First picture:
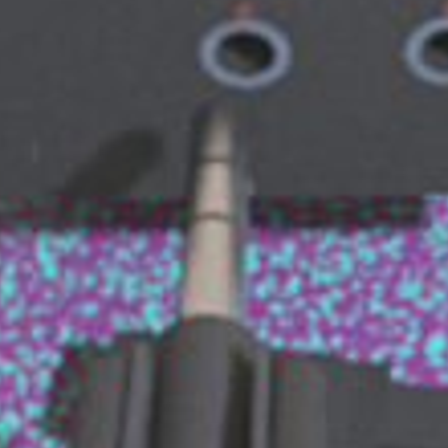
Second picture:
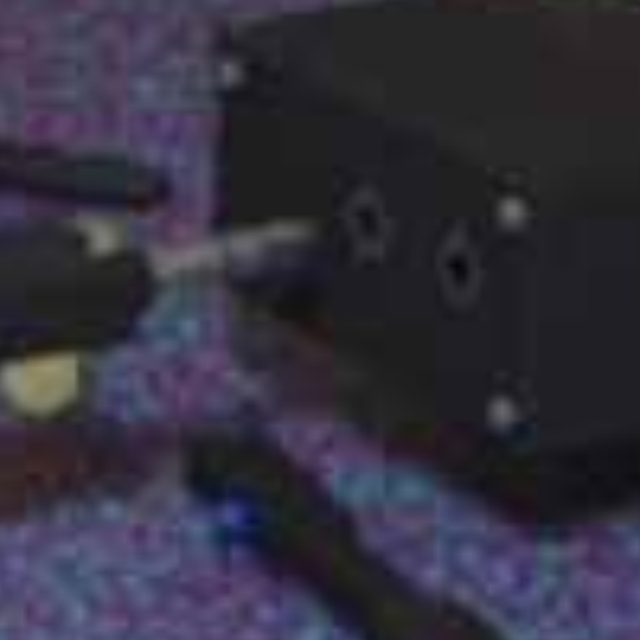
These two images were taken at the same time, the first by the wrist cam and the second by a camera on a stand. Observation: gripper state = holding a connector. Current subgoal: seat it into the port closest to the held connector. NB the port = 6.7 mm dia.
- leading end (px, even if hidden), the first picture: (222, 115)
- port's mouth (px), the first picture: (245, 54)
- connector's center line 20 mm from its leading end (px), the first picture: (213, 262)
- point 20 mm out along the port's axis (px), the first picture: (238, 190)
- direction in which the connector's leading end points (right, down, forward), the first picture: [0.00, -0.65, 0.76]
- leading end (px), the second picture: (312, 236)
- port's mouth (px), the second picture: (368, 224)
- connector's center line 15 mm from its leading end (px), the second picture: (227, 256)
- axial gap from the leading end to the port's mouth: 8.5 mm
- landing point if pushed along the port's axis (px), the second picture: (359, 225)
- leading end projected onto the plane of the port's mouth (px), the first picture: (225, 61)

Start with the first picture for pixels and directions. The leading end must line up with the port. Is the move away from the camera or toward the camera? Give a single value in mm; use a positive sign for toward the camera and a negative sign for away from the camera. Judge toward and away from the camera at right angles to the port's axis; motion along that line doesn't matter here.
1.2

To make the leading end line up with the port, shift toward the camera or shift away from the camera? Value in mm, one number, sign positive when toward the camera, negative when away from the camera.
1.2

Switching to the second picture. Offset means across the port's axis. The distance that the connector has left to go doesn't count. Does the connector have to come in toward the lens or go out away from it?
in

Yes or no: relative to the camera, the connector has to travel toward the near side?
Yes
